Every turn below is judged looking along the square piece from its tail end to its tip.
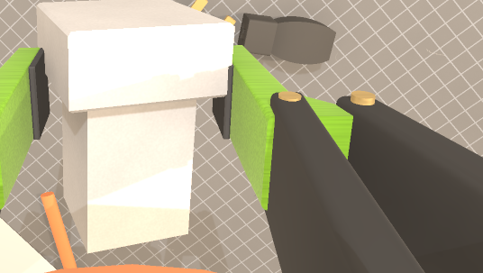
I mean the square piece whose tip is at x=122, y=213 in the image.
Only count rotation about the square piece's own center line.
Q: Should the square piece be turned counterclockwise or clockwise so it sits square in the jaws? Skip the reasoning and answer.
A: clockwise
